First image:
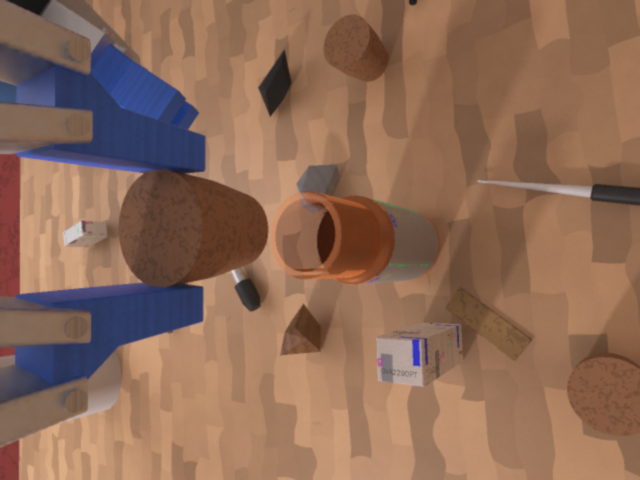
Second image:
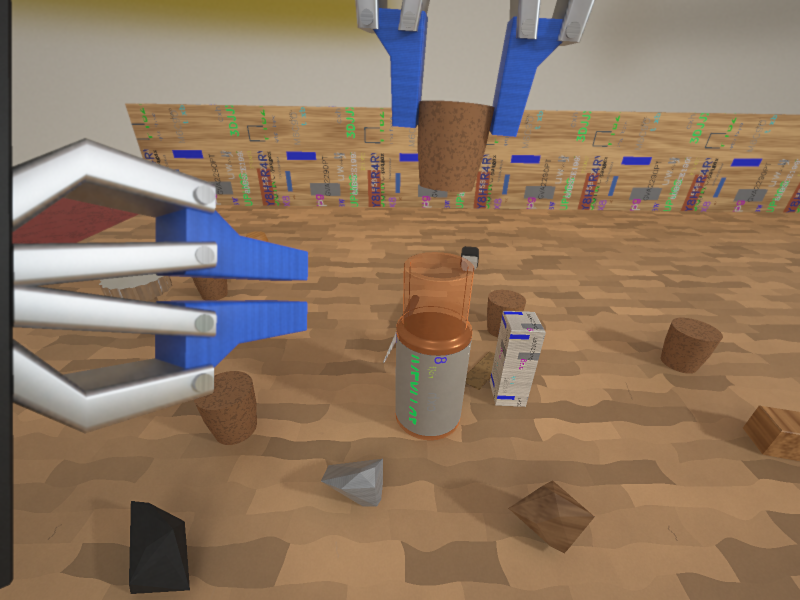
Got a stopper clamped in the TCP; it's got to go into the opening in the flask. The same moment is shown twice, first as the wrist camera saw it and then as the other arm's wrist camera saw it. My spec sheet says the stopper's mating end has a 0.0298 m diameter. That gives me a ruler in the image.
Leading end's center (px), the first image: (238, 229)
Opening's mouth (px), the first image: (304, 235)
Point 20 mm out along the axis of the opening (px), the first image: (272, 232)
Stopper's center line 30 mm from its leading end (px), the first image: (167, 228)
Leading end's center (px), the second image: (445, 187)
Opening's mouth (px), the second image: (438, 265)
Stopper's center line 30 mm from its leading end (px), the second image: (455, 114)
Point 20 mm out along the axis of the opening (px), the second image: (441, 227)
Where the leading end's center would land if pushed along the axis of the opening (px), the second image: (439, 264)
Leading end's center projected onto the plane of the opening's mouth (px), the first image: (305, 236)
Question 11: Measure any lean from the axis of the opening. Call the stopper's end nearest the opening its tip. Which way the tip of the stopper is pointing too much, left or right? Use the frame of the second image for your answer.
It points too much to the left.
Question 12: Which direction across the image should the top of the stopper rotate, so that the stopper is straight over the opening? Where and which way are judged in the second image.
Left
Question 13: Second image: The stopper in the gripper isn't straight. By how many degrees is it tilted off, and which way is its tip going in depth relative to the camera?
5.0°, tip toward the camera
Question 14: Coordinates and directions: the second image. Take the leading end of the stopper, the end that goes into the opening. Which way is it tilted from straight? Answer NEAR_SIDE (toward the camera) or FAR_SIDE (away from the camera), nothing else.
NEAR_SIDE
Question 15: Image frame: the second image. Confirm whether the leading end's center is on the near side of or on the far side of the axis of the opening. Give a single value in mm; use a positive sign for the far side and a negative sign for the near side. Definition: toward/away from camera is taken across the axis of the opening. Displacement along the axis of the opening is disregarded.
0.9
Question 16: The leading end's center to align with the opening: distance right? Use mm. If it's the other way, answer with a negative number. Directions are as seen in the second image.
-0.4
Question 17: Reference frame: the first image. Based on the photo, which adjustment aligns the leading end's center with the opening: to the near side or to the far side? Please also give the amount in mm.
Far side, 0.9 mm
